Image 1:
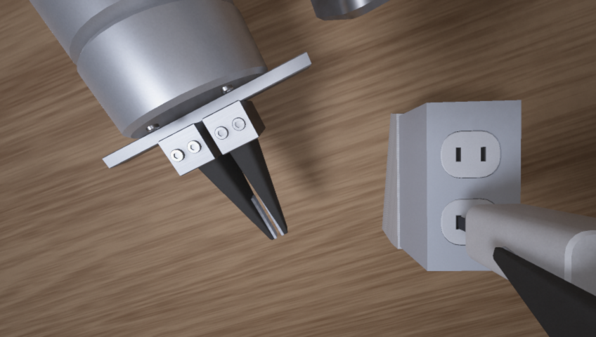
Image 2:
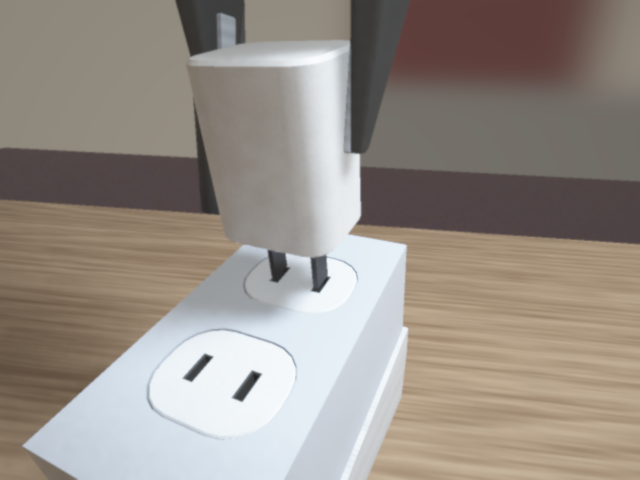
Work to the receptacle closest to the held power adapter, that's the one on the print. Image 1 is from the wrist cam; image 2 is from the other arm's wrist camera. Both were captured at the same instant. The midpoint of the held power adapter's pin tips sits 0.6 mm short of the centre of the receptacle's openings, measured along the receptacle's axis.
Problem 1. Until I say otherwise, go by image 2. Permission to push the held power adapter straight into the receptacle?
Yes. It's lined up and straight, so push it straight in.
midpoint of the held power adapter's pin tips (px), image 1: (471, 222)
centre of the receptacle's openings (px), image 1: (470, 222)
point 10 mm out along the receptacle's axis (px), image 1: (486, 227)
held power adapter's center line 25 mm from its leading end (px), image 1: (516, 238)
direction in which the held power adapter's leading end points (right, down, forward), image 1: [0.03, -0.03, 1.00]
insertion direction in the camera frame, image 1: [0.03, -0.03, 1.00]
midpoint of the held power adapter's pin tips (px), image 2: (299, 277)
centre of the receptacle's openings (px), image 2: (300, 278)
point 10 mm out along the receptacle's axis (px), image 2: (296, 248)
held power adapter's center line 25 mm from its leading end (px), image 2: (289, 194)
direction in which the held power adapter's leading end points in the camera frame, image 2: [0.07, 0.85, 0.53]
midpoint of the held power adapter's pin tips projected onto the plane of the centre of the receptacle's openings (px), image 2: (300, 278)
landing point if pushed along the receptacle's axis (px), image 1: (470, 222)
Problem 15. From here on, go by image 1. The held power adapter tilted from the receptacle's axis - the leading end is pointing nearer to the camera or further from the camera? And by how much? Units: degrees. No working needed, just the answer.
0 deg
